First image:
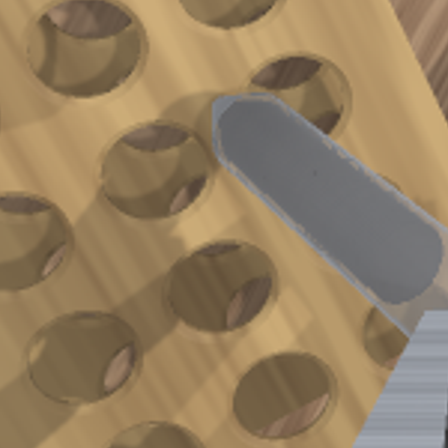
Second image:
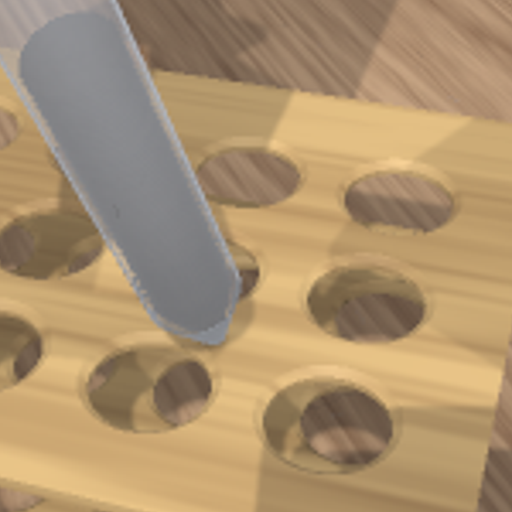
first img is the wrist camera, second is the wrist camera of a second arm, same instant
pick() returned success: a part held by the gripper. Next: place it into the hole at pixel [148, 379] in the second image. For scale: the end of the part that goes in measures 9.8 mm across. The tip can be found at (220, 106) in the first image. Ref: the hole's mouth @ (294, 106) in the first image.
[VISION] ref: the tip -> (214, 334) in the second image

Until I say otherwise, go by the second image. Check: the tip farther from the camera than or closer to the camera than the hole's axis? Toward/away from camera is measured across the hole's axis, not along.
farther
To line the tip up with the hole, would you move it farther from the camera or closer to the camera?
closer
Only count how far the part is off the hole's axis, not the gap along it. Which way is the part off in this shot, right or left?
It's off to the right.
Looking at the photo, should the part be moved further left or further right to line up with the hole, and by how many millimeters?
Further left, 7.0 mm
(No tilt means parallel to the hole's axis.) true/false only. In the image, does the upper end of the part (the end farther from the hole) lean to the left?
true
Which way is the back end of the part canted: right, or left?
It's canted left.
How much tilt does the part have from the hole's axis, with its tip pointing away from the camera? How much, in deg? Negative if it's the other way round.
16
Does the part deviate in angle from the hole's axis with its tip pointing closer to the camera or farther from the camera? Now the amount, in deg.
farther, 16 degrees
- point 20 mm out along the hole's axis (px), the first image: (310, 179)
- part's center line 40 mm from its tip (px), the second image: (87, 87)
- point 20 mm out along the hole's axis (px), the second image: (139, 225)
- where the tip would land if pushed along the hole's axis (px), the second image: (214, 338)
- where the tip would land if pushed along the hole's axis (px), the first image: (220, 104)
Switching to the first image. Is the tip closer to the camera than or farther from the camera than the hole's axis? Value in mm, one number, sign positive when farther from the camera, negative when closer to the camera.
-2.3
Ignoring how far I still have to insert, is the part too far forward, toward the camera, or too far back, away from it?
It's too far forward.
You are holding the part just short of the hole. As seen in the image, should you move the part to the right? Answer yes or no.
Yes
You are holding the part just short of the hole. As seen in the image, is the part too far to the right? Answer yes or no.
No
